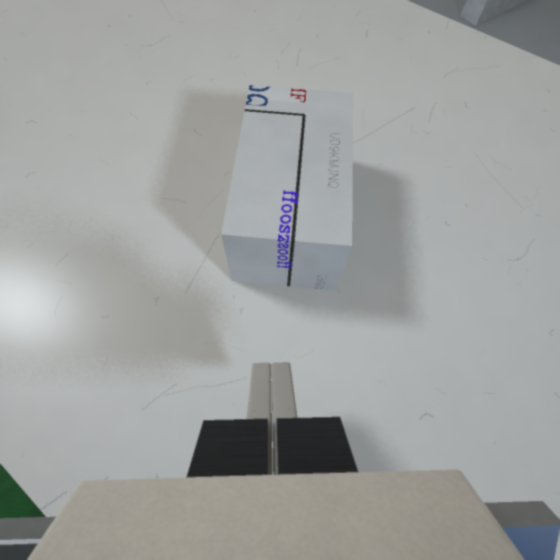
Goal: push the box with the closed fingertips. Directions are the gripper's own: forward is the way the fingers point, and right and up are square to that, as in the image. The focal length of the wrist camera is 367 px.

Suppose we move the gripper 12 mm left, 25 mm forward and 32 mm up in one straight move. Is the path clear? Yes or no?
Yes

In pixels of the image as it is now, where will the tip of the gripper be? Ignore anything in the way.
(242, 291)

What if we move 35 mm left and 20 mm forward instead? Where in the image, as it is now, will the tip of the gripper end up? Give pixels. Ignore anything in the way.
(189, 367)

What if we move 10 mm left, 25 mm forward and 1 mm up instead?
(248, 358)
